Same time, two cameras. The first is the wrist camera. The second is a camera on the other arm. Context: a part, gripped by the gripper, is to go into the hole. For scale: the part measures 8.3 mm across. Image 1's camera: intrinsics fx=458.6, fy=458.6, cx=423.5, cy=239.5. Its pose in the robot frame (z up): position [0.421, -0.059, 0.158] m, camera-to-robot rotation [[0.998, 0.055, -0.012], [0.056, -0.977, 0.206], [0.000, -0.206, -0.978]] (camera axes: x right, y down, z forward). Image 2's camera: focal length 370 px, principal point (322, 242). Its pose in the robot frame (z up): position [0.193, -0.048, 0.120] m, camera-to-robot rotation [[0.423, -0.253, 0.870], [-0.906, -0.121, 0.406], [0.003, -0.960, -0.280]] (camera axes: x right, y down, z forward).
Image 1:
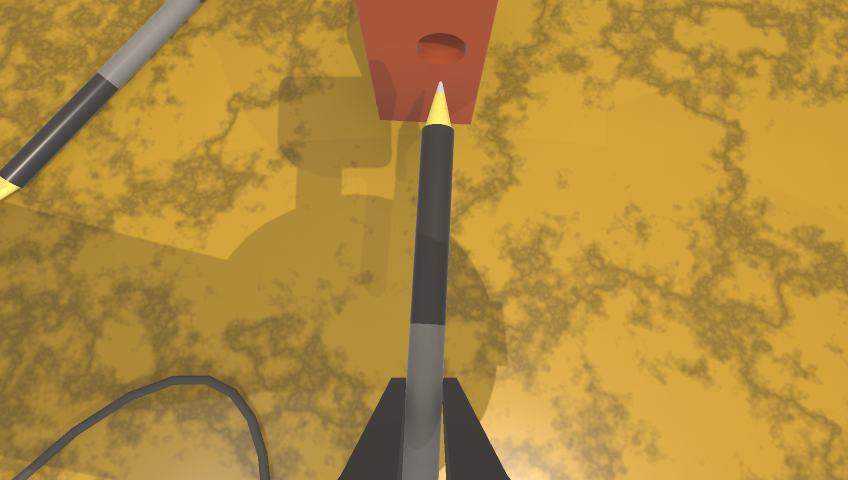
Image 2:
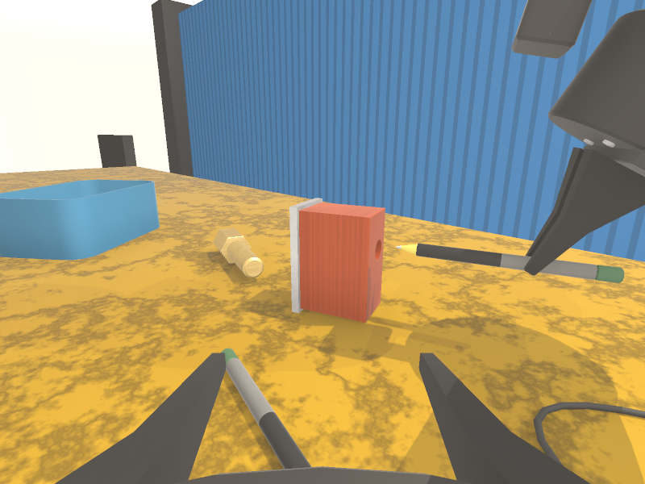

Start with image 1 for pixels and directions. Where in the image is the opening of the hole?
(441, 49)

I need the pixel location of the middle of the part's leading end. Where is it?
(440, 82)

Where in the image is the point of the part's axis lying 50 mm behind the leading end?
(430, 274)

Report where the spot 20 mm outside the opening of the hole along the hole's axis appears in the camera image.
(437, 117)

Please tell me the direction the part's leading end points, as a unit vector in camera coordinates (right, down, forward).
[0.06, -0.98, 0.21]

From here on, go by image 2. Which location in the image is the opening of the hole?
(378, 249)

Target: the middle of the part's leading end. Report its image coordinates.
(396, 246)

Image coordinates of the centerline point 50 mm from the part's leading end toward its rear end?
(479, 257)

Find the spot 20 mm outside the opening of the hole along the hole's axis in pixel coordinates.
(408, 253)

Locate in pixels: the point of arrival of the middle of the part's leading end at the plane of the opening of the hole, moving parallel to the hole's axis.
(378, 244)

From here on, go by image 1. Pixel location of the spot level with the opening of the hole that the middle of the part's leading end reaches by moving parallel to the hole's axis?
(442, 41)

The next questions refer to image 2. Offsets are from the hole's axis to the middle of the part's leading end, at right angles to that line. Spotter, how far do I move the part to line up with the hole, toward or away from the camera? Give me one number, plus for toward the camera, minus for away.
-0.8 mm

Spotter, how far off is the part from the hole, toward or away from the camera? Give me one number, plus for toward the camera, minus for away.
+0.8 mm
